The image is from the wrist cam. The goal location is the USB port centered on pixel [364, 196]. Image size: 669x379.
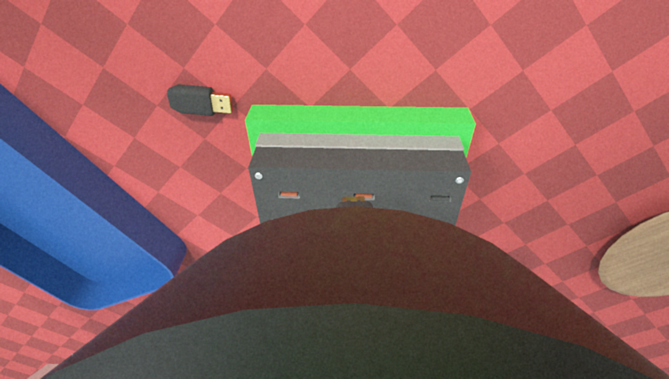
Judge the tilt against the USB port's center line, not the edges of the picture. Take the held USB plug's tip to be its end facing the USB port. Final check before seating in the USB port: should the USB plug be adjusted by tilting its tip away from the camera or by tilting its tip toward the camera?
It should be adjusted by tilting its tip 18° toward the camera.
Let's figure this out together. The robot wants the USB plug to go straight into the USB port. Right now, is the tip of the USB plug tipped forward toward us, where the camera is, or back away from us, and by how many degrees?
Back away from us, 18 degrees.
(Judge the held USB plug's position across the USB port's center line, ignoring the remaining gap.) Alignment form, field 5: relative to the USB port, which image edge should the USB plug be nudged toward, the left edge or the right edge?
Right edge
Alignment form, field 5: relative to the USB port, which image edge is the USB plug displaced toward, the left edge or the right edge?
Left edge
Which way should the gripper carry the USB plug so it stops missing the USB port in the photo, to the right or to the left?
It should carry it to the right.
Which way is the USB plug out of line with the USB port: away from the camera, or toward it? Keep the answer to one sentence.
It is out of line toward the camera.
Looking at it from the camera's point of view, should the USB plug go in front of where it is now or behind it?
behind
